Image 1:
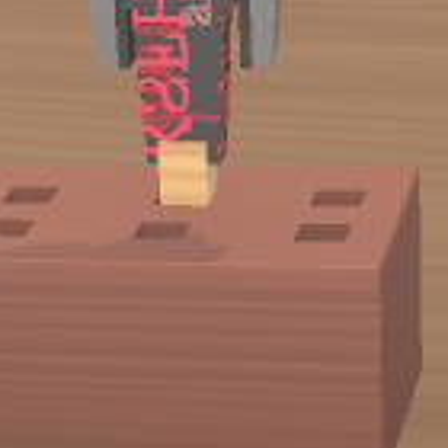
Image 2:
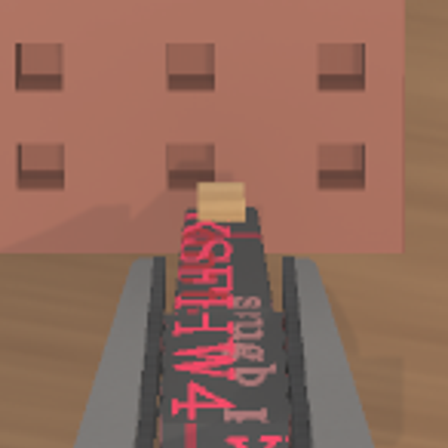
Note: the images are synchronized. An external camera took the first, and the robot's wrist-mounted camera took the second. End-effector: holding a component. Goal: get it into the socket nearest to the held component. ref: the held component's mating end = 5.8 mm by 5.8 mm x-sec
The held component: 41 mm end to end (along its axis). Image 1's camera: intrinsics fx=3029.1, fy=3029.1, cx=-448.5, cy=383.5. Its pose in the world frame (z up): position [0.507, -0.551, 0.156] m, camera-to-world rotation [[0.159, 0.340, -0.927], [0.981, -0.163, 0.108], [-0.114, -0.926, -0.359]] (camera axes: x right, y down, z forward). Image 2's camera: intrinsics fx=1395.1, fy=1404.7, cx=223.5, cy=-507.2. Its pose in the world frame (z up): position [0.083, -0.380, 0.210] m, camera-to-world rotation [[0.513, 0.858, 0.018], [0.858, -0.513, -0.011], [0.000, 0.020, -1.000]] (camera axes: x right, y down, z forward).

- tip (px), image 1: [188, 197]
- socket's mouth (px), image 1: [161, 230]
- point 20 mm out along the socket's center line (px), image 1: [155, 76]
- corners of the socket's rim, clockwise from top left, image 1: [142, 221], [191, 222], [182, 238], [131, 238]
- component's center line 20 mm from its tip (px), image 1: [183, 43]
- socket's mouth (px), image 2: [190, 166]
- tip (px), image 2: [220, 203]
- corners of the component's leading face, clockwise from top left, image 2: [198, 181], [243, 181], [243, 225], [198, 226]
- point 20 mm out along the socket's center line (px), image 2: [186, 252]
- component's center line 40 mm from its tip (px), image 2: [225, 436]
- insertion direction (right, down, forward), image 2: [0.00, -0.02, 1.00]
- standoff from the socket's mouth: 5.2 mm
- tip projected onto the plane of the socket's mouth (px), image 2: [221, 183]
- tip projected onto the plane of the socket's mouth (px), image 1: [190, 236]

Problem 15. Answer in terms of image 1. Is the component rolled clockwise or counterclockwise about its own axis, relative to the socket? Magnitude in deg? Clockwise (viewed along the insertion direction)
0°

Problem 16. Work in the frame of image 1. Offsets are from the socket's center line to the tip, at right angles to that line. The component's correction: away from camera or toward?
Away from the camera.

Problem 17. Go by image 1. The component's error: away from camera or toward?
Toward the camera.

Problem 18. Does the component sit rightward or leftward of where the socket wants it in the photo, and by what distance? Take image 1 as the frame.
Rightward, 3.4 mm

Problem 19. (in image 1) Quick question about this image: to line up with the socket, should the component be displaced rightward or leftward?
It should be displaced leftward.

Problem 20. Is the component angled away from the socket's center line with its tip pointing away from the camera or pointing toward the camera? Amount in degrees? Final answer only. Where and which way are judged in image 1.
away, 3°

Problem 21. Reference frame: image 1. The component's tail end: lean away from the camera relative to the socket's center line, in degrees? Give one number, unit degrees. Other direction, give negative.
-3

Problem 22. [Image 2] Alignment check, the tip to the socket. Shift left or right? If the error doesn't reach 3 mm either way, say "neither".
left

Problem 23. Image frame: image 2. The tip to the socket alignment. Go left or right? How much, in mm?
left, 4.0 mm
